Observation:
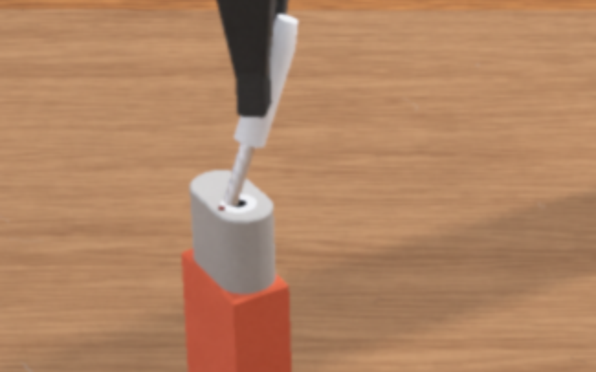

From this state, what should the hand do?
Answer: Tilt the gripped part's upper end 19° to the left and 9° toward the viewer, pivoting on its lower end. Shift the gripped part 2 mm to the right and 8 mm away from the viewer. Then guide it straight in.
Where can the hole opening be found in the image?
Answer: (238, 203)
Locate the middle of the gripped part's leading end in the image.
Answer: (229, 204)
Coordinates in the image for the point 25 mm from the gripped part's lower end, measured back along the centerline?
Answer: (257, 116)
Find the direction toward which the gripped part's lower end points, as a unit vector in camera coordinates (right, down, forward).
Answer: [-0.30, 0.94, 0.19]
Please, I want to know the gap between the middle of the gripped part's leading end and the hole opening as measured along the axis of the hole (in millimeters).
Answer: 5
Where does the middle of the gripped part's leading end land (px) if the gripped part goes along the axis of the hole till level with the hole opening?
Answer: (230, 219)
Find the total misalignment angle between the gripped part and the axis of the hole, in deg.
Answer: 21
